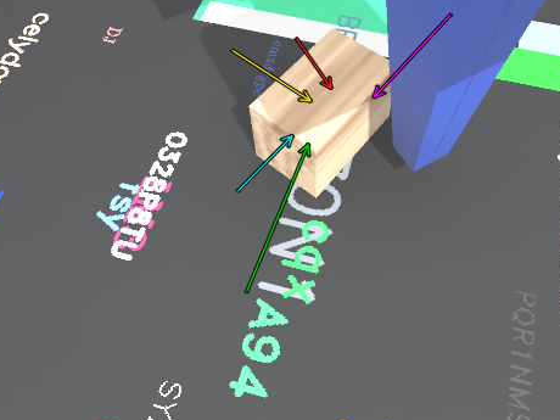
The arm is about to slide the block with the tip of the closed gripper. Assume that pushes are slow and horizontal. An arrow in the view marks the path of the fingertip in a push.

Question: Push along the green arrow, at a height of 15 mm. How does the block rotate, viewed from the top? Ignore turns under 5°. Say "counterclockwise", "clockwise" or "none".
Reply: none

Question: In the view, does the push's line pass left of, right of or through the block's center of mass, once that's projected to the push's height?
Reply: Through it

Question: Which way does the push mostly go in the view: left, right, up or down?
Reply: up
